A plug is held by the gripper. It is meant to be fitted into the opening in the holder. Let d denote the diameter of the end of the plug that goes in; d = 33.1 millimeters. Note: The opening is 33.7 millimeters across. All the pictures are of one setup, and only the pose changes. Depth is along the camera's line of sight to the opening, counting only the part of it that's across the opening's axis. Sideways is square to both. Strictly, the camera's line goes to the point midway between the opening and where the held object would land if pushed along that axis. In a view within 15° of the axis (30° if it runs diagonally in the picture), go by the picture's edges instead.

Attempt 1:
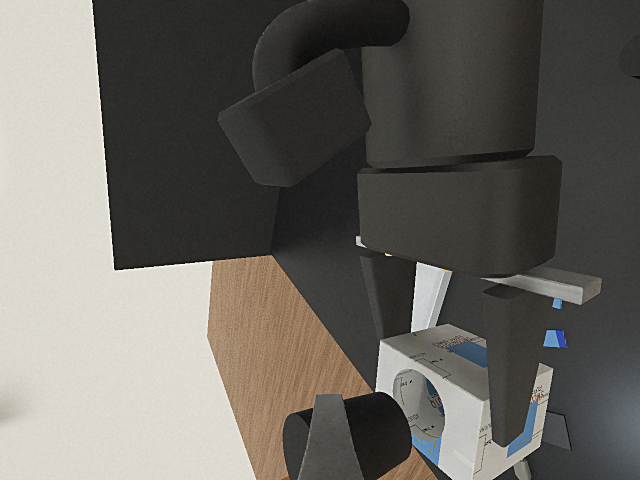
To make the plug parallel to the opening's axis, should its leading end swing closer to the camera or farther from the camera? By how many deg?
0°
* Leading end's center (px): x=387, y=425
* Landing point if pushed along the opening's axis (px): x=419, y=412
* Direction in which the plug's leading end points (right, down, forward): [0.85, -0.02, 0.53]

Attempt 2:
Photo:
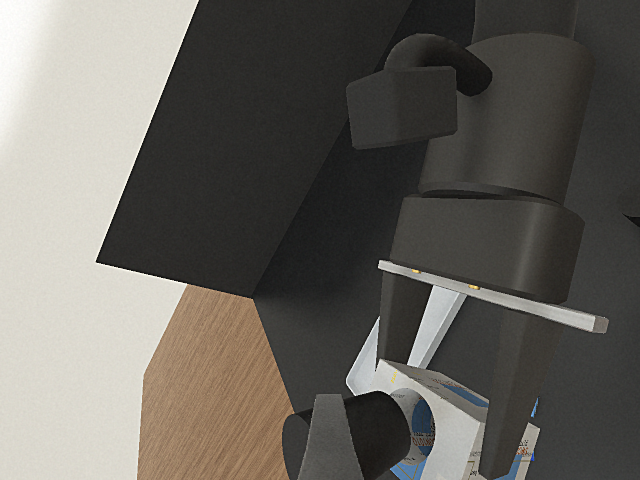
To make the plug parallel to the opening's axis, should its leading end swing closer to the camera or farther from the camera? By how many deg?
Farther, 8°
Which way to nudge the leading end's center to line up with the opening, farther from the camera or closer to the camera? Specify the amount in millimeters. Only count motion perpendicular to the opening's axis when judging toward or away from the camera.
Farther, 2.2 mm
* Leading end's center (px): x=385, y=424
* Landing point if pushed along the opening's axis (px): x=409, y=426
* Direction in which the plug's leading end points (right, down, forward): [0.83, -0.02, 0.56]

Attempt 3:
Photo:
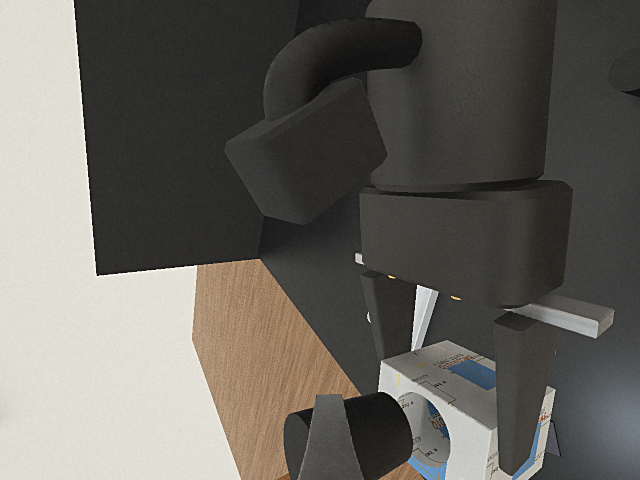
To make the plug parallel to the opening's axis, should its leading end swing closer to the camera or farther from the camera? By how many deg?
Farther, 4°
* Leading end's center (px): x=389, y=426
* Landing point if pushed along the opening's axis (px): x=417, y=412
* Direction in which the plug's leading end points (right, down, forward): [0.87, -0.03, 0.50]

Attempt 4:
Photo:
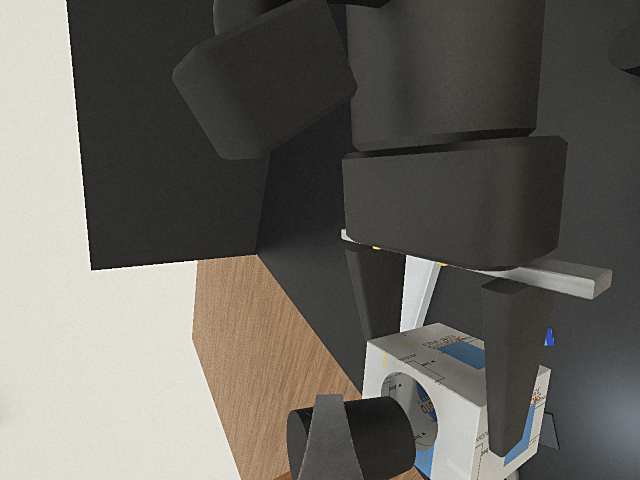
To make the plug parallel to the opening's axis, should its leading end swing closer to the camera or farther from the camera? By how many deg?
Farther, 9°
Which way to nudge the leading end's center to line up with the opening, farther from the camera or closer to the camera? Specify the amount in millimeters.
Closer, 4.8 mm
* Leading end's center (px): x=394, y=431
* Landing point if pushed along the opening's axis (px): x=406, y=425
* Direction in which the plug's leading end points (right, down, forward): [0.92, -0.02, 0.38]

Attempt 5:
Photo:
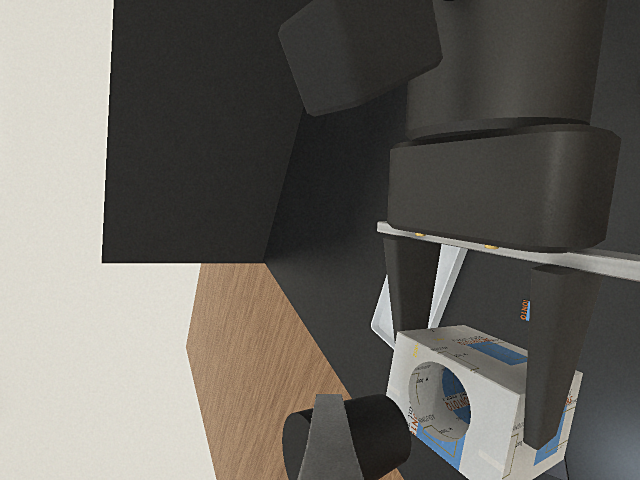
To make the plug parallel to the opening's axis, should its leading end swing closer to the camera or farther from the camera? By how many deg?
Farther, 2°
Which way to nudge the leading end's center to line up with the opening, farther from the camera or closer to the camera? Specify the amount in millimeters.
Closer, 19.9 mm
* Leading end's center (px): x=386, y=428
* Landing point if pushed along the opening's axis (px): x=411, y=420
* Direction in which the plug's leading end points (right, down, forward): [0.83, 0.02, 0.55]

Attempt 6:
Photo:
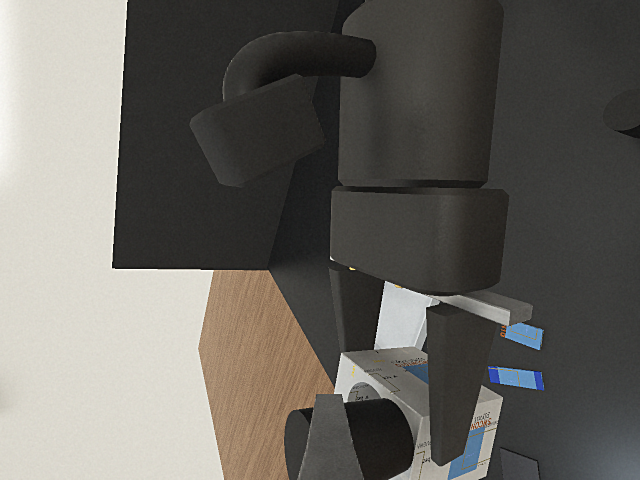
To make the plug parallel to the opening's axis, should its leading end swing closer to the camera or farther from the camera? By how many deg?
Farther, 5°
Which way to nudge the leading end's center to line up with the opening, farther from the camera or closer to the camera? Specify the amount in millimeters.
Farther, 18.7 mm
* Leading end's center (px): x=390, y=433
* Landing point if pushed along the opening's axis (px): x=395, y=432
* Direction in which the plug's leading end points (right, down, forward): [0.89, 0.05, 0.46]

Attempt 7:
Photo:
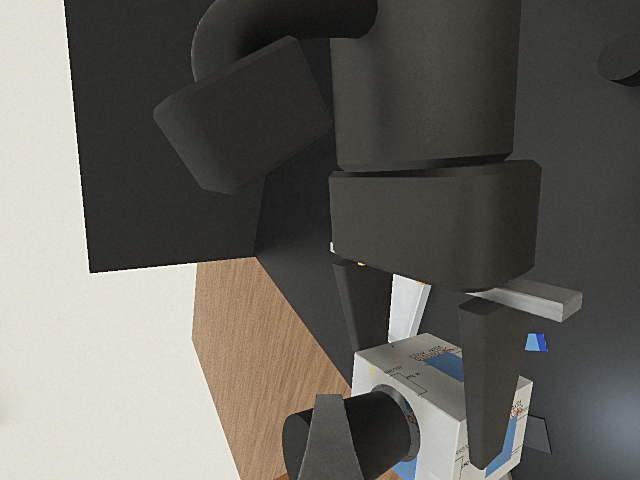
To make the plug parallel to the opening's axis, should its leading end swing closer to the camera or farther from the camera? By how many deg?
0°
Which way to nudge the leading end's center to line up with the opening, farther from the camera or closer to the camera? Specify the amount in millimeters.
0.0 mm
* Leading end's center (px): x=385, y=424
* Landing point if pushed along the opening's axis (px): x=391, y=421
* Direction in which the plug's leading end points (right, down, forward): [0.83, -0.02, 0.56]
